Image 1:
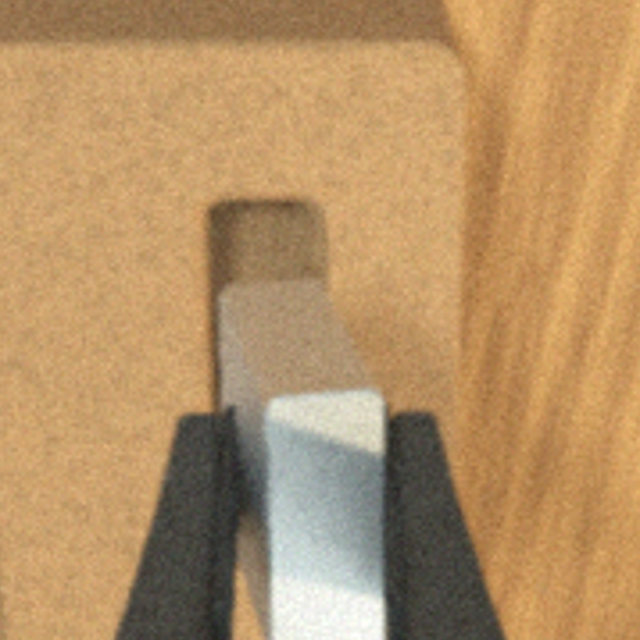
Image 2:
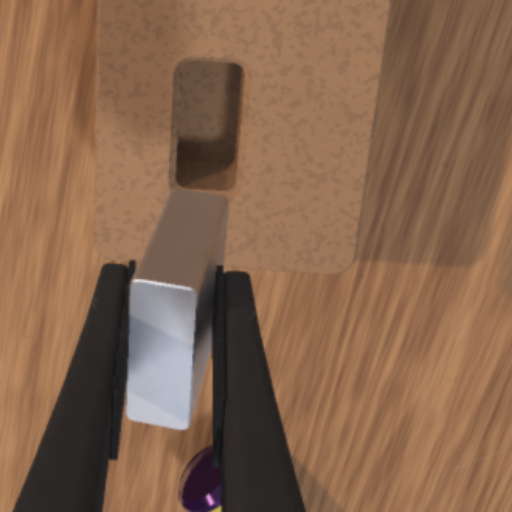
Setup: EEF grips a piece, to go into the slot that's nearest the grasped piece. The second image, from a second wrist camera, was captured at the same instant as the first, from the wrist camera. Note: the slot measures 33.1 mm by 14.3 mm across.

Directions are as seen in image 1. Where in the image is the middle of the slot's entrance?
[261, 322]
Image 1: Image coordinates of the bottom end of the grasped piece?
[274, 407]
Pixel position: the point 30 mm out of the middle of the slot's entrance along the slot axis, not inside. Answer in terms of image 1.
[257, 420]
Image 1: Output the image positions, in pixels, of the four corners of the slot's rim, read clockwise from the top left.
[202, 204], [314, 203], [317, 434], [210, 436]
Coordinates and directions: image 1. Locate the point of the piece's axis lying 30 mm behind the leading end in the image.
[325, 532]
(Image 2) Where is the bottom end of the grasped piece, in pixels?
[195, 257]
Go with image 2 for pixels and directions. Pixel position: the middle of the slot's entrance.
[209, 130]
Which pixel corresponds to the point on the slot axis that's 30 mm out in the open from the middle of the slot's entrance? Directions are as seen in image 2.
[208, 197]
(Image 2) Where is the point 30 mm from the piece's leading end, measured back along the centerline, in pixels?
[161, 355]
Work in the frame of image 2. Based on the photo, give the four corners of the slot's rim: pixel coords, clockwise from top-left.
[181, 62], [246, 66], [235, 195], [174, 191]
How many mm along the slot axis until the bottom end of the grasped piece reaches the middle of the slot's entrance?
42 mm
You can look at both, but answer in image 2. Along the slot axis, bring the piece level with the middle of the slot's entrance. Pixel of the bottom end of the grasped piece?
[197, 157]
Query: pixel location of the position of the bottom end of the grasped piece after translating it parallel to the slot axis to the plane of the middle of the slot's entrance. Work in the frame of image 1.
[277, 272]
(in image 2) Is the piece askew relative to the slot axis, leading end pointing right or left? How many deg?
right, 10°
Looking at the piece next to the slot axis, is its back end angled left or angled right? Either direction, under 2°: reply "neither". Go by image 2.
left
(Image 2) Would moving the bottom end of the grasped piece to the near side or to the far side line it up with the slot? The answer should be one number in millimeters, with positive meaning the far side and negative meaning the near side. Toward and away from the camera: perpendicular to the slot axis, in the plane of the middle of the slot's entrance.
-7
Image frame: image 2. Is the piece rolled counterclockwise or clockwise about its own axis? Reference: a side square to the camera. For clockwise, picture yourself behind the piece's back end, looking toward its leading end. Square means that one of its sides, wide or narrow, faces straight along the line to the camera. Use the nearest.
counterclockwise
